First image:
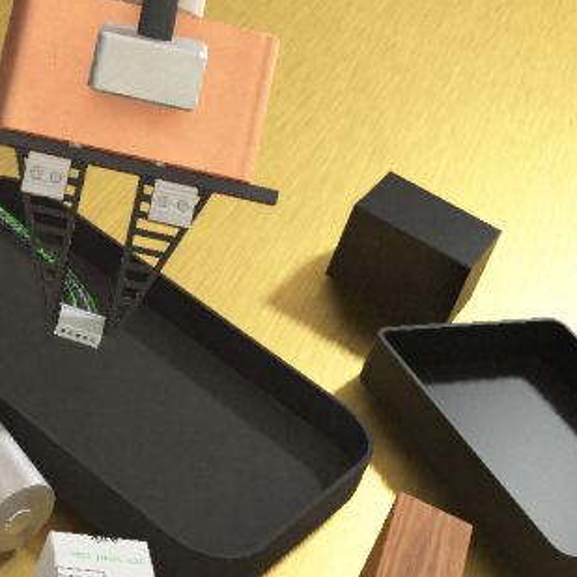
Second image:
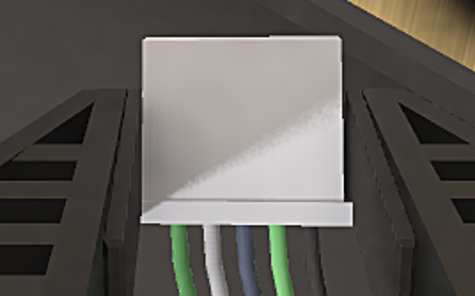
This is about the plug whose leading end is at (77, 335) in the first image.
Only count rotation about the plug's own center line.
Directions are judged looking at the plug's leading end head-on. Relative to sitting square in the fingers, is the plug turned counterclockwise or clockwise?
Clockwise
